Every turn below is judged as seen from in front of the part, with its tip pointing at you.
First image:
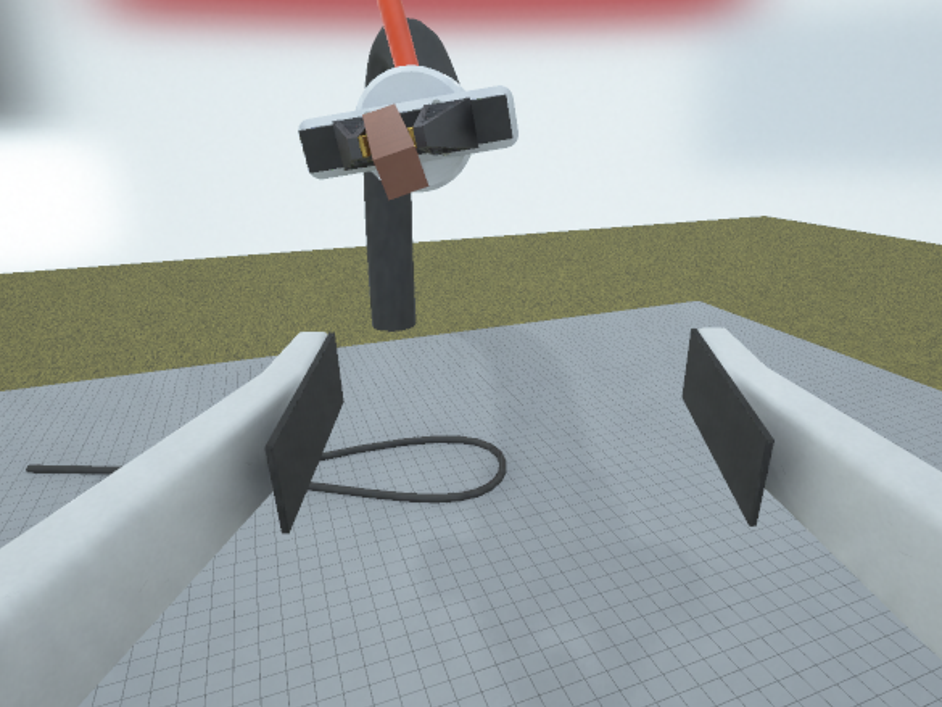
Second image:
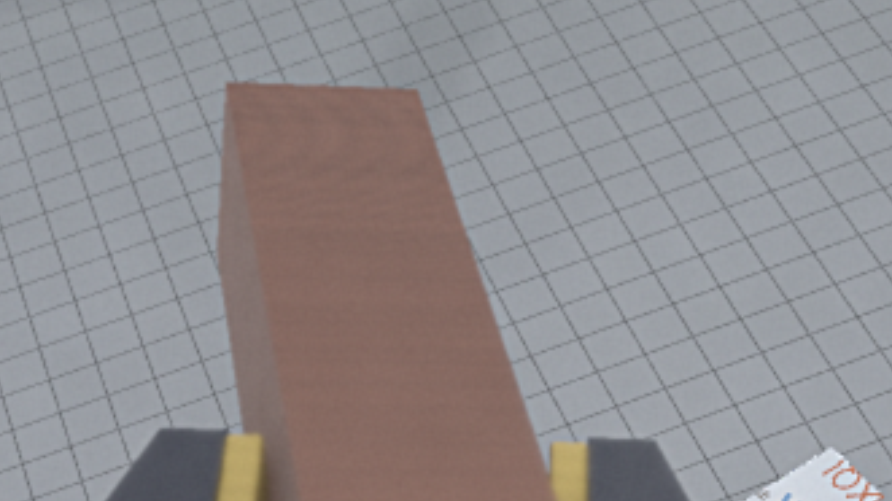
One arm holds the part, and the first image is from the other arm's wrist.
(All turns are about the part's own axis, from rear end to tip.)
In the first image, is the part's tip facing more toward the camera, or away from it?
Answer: toward

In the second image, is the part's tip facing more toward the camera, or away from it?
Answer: away

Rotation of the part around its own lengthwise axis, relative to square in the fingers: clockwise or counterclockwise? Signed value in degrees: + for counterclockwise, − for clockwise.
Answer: 6
